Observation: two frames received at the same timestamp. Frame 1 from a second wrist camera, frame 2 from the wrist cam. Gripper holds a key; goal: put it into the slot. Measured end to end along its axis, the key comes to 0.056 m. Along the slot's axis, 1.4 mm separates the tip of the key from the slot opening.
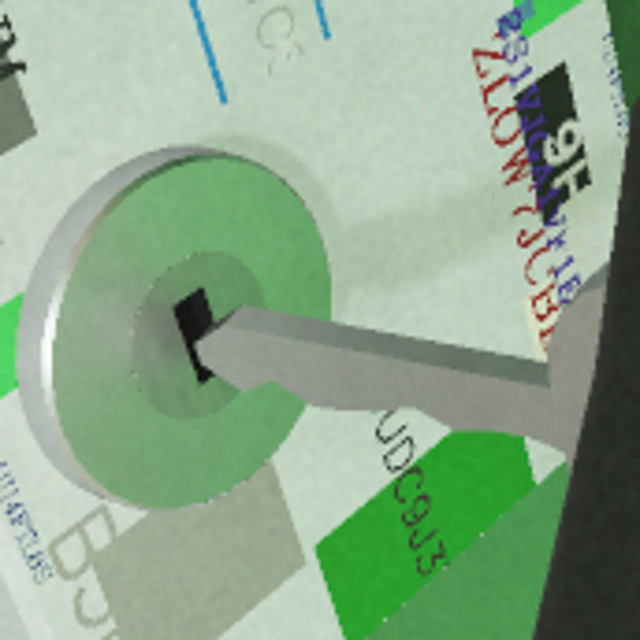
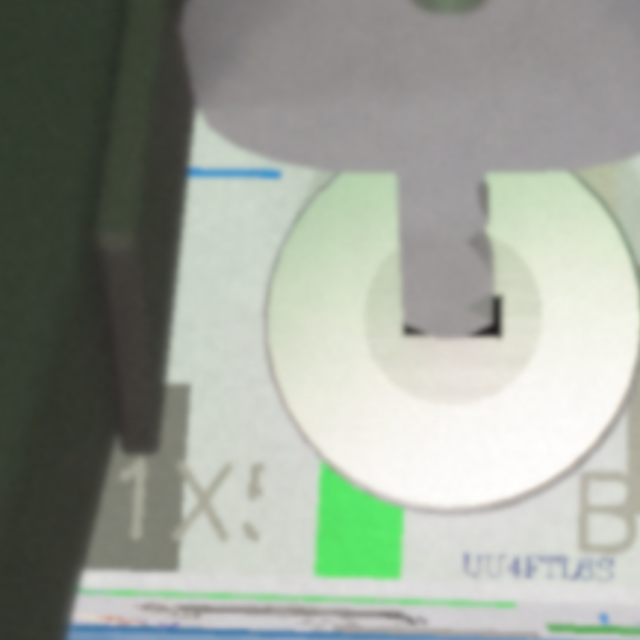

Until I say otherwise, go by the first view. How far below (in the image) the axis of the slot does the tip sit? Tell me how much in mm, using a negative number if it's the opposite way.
0.4

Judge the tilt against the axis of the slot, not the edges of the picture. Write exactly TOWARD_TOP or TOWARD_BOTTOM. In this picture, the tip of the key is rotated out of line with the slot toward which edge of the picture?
TOWARD_BOTTOM

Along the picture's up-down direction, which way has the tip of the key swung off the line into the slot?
Downward
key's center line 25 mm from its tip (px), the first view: (525, 405)
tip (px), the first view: (207, 343)
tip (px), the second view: (449, 321)
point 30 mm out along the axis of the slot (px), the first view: (528, 439)
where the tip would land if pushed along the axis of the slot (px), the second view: (451, 325)
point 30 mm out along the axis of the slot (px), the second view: (416, 228)
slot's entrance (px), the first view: (200, 336)

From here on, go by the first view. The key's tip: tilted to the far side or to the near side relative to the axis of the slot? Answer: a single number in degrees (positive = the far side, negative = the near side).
-11

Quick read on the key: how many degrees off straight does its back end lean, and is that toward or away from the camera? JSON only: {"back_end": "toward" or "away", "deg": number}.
{"back_end": "away", "deg": 11}
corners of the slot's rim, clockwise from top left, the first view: (171, 306), (202, 285), (229, 364), (199, 385)
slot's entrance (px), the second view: (453, 315)
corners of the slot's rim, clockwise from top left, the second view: (404, 293), (503, 295), (502, 338), (402, 336)
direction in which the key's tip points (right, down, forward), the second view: [-0.01, 0.48, 0.88]

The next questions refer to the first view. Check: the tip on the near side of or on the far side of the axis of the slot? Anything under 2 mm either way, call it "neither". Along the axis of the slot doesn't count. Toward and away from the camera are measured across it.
neither
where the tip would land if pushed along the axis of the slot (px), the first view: (193, 339)

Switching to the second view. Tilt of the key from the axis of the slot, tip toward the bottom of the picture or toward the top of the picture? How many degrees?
down, 11°

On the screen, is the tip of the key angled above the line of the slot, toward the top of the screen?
No

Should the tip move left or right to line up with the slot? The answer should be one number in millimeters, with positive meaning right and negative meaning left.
0.1

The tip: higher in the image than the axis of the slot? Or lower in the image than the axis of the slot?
lower

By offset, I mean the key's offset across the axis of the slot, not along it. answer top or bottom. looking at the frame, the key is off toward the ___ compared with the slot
bottom

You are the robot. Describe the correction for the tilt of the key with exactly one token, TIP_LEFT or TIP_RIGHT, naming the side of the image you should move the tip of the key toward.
TIP_RIGHT
